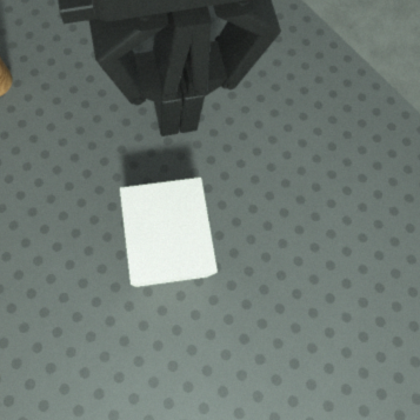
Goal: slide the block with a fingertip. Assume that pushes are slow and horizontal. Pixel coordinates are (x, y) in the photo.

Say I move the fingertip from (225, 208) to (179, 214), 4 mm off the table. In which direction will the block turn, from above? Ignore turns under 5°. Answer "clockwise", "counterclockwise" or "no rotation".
counterclockwise

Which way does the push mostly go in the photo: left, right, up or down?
left
